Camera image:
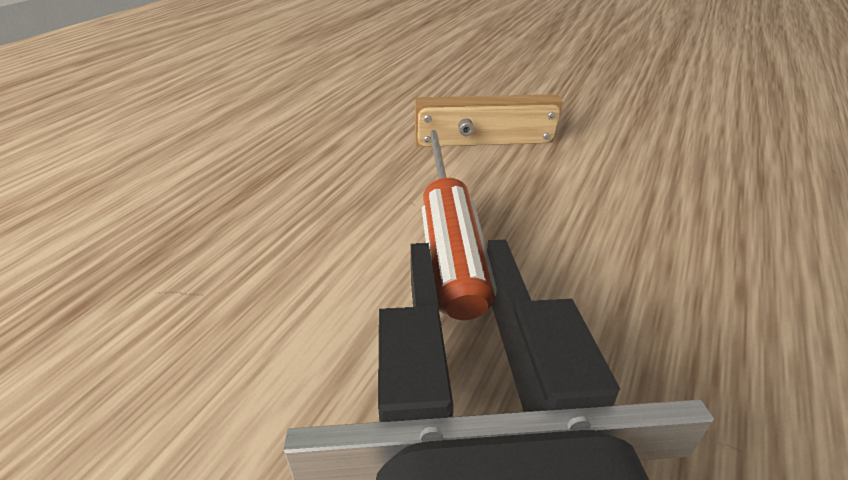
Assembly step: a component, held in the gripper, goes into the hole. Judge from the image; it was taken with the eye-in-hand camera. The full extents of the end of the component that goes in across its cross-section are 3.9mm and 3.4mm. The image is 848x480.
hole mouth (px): (466, 130)
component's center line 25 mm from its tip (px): (438, 158)
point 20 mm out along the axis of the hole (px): (472, 149)
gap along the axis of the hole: 11 mm
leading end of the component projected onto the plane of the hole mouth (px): (431, 122)

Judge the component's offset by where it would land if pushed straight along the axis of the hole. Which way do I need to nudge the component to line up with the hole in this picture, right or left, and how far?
Right, 18 mm

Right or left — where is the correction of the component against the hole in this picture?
Right

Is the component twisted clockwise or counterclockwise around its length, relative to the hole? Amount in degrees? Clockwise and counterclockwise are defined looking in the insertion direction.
Unclear from this view: somewhere between 17° clockwise and 22° counterclockwise. I'd look again from closer, or from another side.

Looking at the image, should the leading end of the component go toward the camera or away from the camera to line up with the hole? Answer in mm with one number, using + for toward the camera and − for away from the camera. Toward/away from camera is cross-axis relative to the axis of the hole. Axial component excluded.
-10

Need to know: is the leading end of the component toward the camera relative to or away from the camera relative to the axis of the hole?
toward
